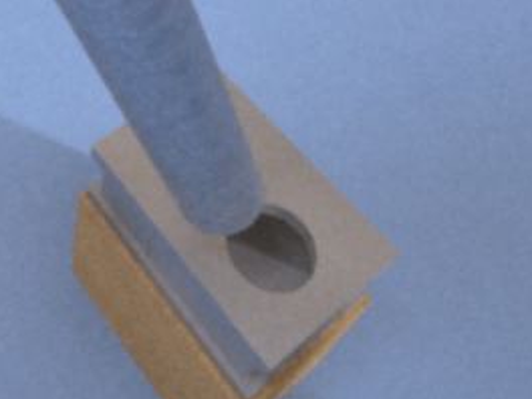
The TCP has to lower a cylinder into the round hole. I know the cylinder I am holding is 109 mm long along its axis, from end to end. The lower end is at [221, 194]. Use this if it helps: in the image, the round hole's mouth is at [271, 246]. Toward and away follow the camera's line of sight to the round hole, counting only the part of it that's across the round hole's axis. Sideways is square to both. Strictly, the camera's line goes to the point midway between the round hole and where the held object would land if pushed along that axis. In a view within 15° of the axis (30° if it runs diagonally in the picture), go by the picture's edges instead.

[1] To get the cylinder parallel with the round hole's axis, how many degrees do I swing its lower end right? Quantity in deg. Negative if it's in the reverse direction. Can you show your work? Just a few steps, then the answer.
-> Lower end at [221, 194]
50 mm back along its center line: [167, 85]
If it were straight, that would be at [266, 76]
The difference has a component of 84.2 px left
At about 5.68 px/mm, that's 84.2 / 5.68 = 14.8 mm
Its upper end leans asin(14.8 / 50) = 17° that way, so its lower end points right
So: -17
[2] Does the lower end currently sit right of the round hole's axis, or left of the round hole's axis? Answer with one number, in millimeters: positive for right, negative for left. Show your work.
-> Lower end at [221, 194], round hole at [271, 246]
Gap along the axis ≈ 24.5 mm
Pushed straight in, it lands at [205, 237]
Its miss has a component of 64.0 px left
Scale that way ≈ 4.41 px/mm
Offset = 64.0 / 4.41 = 14.5 mm
So: -14.5
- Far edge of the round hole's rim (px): [287, 209]
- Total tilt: 21°
